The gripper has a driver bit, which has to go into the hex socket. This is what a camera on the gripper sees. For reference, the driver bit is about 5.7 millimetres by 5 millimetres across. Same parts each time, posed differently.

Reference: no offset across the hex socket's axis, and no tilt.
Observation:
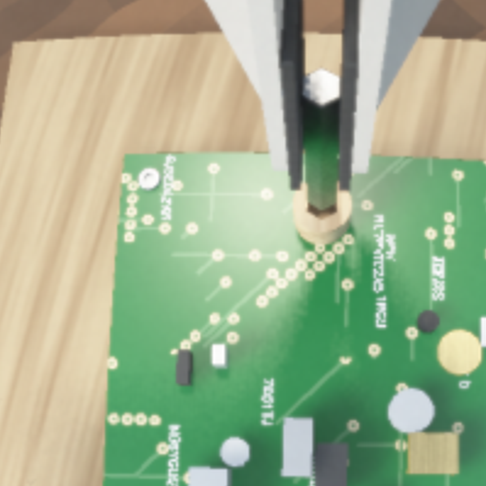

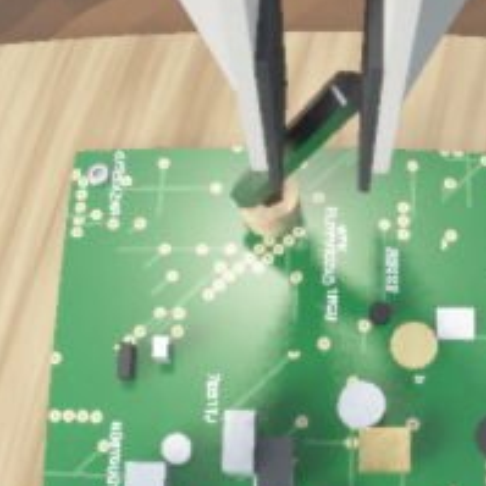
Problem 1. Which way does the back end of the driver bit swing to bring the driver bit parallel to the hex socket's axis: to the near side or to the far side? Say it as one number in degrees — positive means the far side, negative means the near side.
8.4
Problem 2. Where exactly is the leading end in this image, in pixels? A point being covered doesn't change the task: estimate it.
(245, 195)
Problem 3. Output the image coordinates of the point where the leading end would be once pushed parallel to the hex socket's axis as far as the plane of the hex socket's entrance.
(246, 200)
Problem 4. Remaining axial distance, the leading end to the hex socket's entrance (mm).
2 mm

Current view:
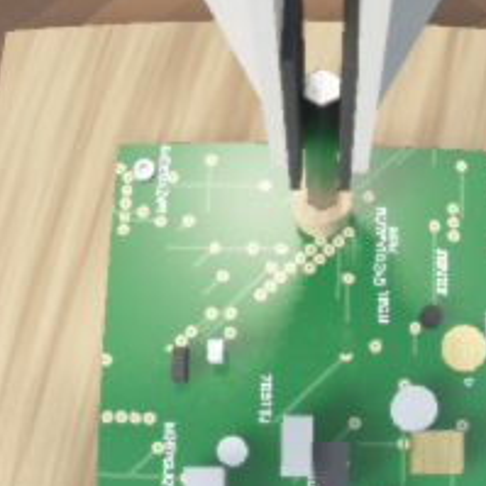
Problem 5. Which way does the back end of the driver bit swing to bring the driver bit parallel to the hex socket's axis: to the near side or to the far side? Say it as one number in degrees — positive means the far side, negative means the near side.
0.1
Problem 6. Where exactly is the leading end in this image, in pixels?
(321, 194)
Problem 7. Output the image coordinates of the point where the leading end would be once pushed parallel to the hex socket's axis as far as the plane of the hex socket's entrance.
(321, 194)
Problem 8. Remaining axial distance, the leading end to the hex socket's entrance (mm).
0 mm

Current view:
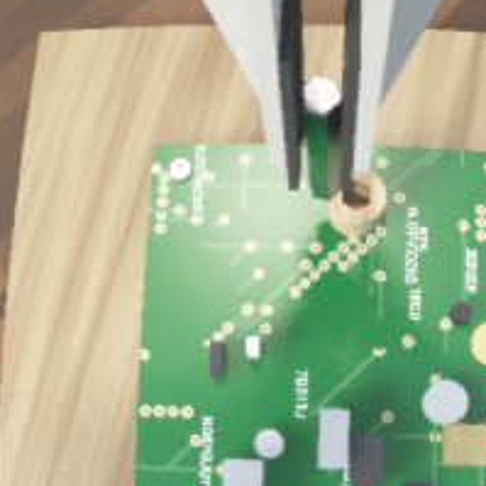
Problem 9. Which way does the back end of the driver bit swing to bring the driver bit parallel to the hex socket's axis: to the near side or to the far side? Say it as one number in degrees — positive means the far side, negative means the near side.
3.6
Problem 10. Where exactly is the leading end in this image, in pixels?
(325, 186)
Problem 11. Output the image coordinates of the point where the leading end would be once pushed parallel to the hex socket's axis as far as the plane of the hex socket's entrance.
(325, 194)
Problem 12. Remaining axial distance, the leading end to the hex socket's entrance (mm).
4 mm

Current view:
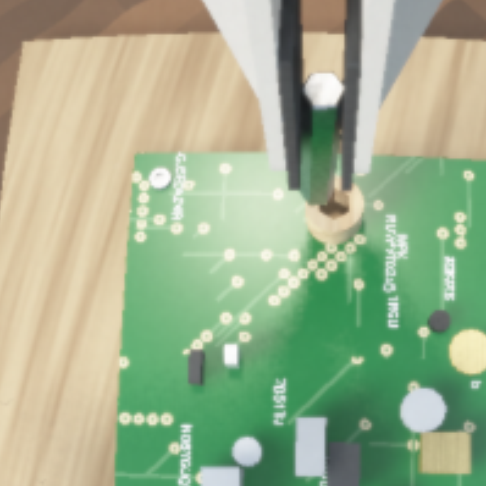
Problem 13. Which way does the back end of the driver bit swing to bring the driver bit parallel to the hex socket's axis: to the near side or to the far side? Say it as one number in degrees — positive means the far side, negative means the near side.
1.2
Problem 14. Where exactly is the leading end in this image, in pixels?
(316, 192)
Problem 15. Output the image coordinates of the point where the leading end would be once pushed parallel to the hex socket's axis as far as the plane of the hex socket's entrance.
(316, 201)
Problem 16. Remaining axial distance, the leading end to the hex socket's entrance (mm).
5 mm
